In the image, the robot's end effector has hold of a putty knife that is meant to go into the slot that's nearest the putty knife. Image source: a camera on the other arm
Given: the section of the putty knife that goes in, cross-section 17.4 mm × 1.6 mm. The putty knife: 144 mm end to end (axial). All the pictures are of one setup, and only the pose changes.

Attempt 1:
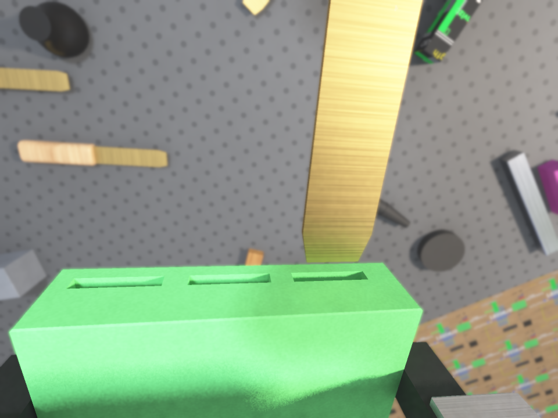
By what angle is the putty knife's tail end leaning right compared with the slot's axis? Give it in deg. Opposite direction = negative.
0

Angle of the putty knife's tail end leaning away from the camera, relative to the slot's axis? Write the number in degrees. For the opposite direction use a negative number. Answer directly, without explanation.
0

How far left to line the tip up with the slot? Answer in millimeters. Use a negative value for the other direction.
0.0

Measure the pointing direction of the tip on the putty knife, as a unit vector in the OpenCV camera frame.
[-0.08, 0.92, 0.38]

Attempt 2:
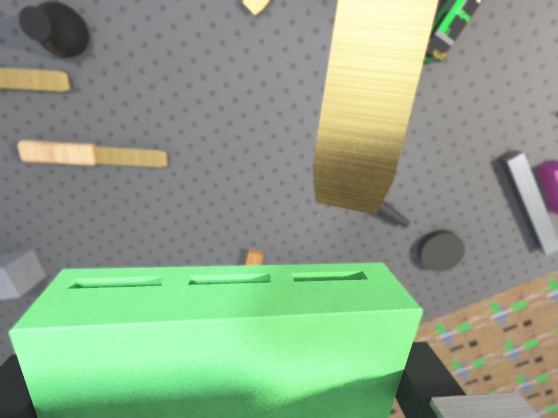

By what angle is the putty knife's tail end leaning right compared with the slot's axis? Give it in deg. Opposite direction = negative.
2

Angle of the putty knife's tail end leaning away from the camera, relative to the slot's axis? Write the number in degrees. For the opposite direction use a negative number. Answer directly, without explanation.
4

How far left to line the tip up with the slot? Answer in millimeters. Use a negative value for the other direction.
0.9

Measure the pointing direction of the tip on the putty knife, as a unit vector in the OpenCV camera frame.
[-0.12, 0.94, 0.32]
